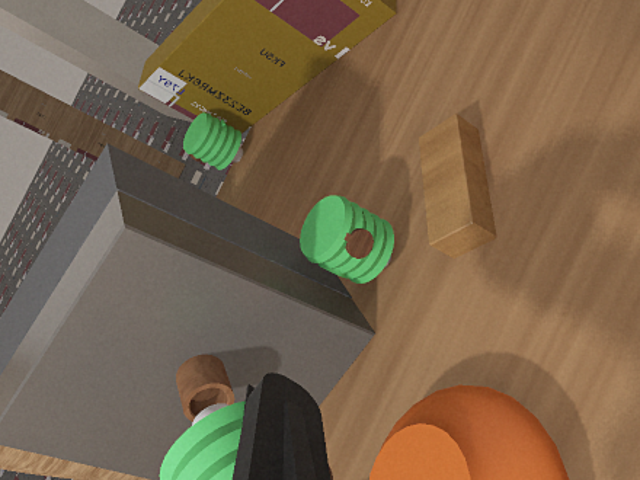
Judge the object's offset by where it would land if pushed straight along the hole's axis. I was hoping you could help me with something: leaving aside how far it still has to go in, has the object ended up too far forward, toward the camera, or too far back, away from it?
forward

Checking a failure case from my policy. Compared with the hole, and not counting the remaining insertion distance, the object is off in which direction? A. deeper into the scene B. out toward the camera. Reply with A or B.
B

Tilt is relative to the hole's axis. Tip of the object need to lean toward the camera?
No

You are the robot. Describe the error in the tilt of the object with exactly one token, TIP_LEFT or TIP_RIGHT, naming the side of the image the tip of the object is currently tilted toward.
TIP_LEFT

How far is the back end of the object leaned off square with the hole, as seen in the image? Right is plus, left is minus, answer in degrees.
8°
